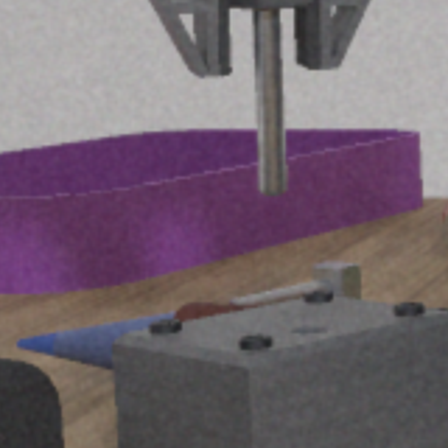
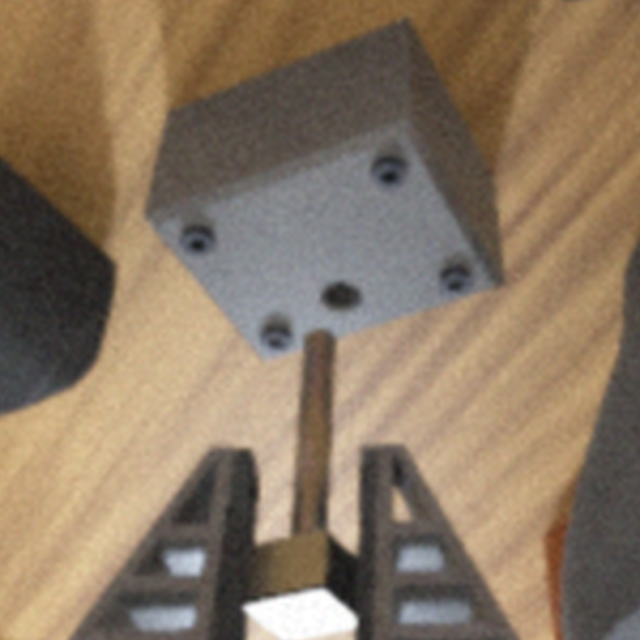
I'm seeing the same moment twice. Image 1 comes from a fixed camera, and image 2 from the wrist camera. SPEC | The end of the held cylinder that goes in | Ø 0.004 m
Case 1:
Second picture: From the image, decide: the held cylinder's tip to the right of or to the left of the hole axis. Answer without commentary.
left

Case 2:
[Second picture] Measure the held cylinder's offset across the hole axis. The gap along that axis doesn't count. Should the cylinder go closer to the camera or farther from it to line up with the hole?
Farther

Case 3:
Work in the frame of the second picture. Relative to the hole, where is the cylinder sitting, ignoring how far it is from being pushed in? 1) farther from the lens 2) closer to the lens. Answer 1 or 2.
2

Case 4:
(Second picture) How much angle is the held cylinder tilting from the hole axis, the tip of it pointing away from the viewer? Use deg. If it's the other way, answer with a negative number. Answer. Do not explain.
-5.3

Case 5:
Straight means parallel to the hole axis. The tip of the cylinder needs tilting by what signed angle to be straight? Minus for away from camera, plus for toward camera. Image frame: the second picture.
-5.3°
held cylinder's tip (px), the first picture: [273, 194]
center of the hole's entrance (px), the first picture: [310, 329]
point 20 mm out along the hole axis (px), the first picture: [303, 191]
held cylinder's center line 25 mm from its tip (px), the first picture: [266, 27]
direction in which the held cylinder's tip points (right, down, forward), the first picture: [0.00, 0.98, 0.18]
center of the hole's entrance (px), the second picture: [341, 297]
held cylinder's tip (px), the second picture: [320, 335]
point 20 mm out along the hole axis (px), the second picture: [336, 411]
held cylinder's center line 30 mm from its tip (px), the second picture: [306, 572]
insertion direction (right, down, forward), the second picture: [-0.02, -0.67, 0.74]
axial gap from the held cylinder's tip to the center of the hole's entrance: 19 mm
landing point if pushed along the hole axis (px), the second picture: [326, 229]
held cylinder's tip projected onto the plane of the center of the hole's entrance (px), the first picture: [280, 316]
